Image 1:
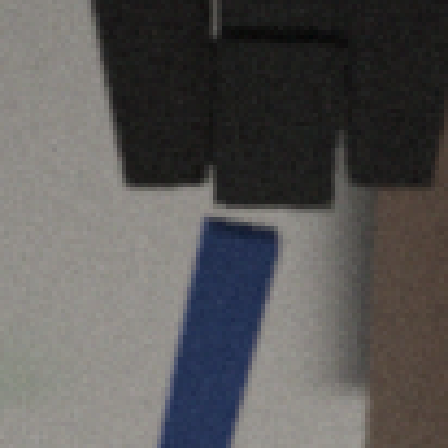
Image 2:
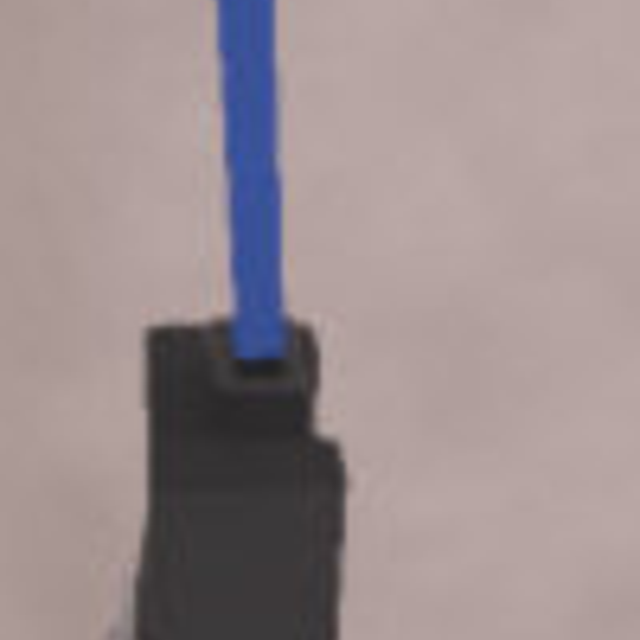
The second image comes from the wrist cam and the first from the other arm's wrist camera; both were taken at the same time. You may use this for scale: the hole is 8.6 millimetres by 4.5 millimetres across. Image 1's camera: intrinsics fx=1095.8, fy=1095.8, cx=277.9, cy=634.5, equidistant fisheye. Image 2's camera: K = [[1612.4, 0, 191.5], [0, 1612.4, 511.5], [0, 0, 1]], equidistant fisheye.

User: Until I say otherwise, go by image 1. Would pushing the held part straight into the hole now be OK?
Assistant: No. Swing the held part's rear end 10° to the right and 4° away from the viewer, pivoting on its tip. Twist it 4° anticlockwise, as seen from its rear end. Shift the held part 2.9 mm to the right. Then push it straight in.
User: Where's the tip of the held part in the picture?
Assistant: (243, 227)
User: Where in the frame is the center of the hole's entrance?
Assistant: (272, 193)
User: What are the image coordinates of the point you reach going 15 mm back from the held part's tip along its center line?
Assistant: (215, 346)
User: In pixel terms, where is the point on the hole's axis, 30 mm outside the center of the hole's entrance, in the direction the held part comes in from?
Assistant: (262, 419)
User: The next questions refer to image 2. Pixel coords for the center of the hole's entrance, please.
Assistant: (257, 350)
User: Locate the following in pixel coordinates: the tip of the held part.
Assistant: (260, 328)
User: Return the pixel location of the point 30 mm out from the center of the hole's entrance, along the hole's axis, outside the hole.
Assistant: (268, 32)
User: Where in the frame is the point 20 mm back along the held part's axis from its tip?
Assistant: (252, 137)
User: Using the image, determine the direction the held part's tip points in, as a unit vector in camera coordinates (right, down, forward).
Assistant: [0.06, 0.66, 0.75]
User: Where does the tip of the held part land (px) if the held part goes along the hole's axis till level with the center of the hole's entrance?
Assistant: (258, 367)
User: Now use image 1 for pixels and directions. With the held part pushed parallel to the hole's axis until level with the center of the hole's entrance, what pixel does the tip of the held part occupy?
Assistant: (244, 193)
